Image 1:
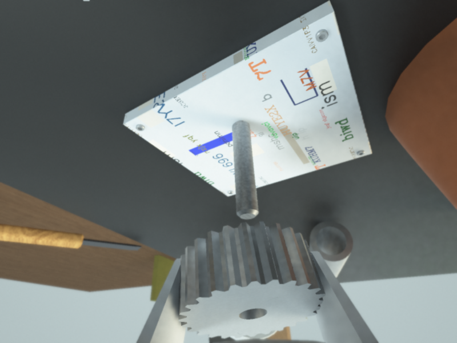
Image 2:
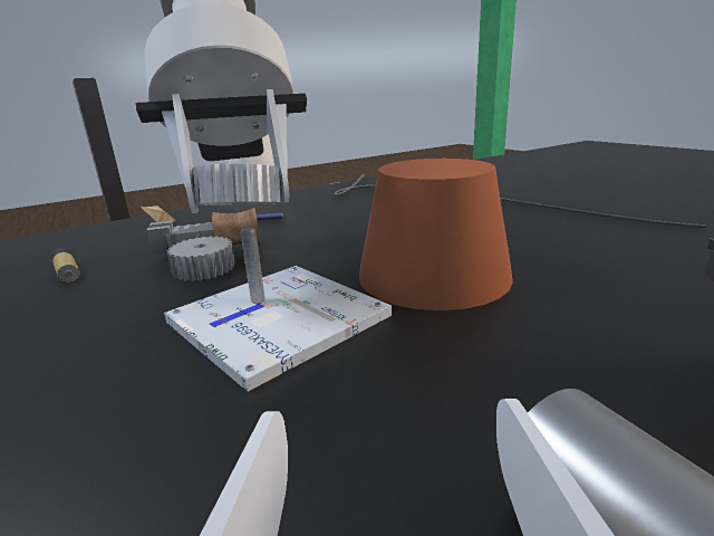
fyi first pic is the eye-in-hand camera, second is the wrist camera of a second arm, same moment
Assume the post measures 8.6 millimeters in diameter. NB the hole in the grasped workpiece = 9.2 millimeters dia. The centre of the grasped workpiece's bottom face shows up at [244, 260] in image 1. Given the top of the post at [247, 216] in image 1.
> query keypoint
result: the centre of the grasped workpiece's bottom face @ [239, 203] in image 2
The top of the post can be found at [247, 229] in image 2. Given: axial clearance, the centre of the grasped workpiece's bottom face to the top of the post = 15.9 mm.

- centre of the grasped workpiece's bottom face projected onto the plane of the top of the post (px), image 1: [241, 219]
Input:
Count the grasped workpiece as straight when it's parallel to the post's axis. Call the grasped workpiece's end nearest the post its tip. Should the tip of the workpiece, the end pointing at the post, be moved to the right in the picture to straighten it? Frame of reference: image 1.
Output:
Yes
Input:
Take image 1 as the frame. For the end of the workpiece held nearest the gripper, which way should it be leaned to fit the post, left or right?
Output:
left
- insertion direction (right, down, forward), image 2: [0.05, 0.92, 0.38]
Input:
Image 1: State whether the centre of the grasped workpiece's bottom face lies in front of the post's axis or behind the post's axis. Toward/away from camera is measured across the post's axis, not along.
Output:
behind
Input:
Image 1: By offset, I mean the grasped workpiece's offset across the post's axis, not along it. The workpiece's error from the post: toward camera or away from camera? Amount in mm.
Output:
Away from camera, 2.8 mm.
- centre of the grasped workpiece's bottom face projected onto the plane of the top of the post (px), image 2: [243, 231]
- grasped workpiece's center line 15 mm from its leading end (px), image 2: [237, 175]
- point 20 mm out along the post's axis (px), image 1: [251, 269]
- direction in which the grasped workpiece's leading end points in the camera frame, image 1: [-0.10, -0.68, 0.72]
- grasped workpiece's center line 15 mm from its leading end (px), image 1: [251, 301]
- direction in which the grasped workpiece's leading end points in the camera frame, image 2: [0.03, 0.99, 0.11]
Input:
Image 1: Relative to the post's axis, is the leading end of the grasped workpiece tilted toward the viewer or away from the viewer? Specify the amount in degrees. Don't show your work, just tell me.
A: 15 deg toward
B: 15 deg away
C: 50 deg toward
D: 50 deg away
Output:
B
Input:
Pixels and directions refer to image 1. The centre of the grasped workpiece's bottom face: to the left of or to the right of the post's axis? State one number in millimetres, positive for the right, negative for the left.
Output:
-2.5
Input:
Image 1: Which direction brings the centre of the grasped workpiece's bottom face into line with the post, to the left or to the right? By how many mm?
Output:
right, 2.5 mm
